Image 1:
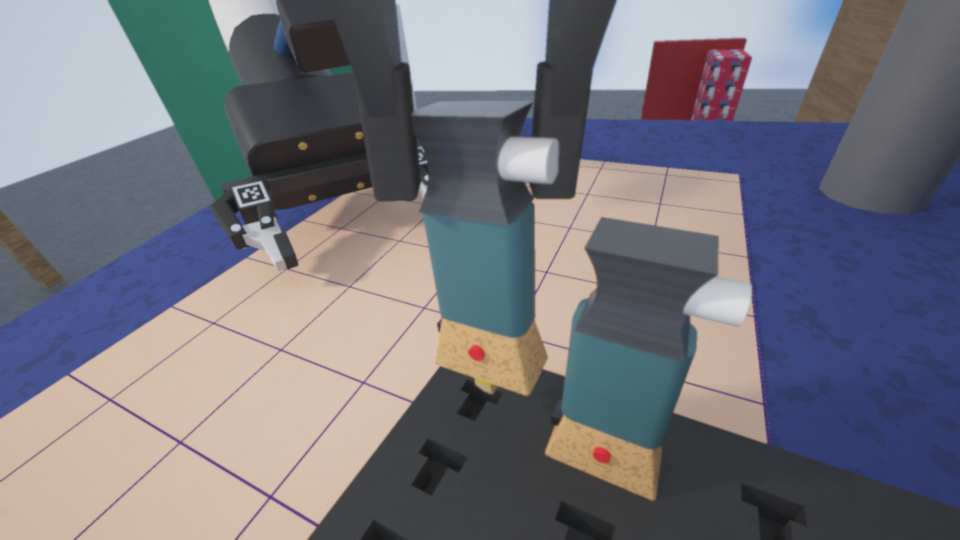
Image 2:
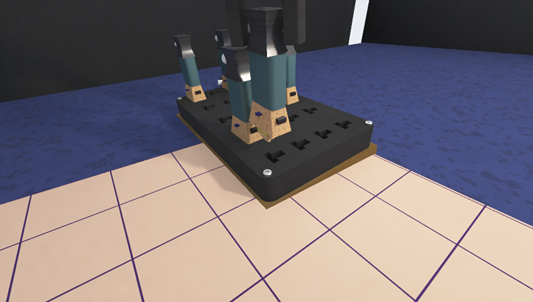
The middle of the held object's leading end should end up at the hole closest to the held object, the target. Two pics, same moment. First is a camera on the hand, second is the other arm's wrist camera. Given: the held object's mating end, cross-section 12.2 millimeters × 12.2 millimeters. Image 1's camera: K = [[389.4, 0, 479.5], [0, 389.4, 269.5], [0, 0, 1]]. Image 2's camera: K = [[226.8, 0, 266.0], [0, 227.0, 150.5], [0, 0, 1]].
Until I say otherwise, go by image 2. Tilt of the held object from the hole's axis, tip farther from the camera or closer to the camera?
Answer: Farther

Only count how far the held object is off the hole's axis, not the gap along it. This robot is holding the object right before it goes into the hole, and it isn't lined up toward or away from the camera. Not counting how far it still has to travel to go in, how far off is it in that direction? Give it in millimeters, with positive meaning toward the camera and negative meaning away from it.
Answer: -5.5 mm

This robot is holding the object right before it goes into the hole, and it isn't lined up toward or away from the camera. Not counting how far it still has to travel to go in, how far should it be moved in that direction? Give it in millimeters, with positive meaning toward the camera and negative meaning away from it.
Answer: +5.5 mm

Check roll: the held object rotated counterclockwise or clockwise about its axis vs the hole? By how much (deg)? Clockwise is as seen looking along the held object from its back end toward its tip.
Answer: Clockwise, 1 degree

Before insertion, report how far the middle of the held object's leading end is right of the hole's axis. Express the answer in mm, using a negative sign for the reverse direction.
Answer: -3.9

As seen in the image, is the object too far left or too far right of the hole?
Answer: Too far left

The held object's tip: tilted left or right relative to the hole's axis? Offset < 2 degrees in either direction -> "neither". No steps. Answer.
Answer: neither
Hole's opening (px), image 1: (475, 401)
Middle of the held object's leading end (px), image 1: (493, 385)
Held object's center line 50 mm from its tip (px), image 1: (480, 244)
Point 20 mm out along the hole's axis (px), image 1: (472, 358)
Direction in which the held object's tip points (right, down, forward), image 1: [0.08, 0.84, 0.53]
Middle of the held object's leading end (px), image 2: (269, 138)
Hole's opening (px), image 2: (275, 155)
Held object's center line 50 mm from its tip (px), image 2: (267, 69)
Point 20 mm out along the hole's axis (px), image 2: (274, 131)
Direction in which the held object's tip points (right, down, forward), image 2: [0.04, 0.81, 0.58]
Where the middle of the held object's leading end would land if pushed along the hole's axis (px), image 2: (270, 151)
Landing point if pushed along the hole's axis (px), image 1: (494, 408)

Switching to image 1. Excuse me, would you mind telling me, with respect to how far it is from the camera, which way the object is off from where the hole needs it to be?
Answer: Too near the camera

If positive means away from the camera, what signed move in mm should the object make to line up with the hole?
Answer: +3.2 mm
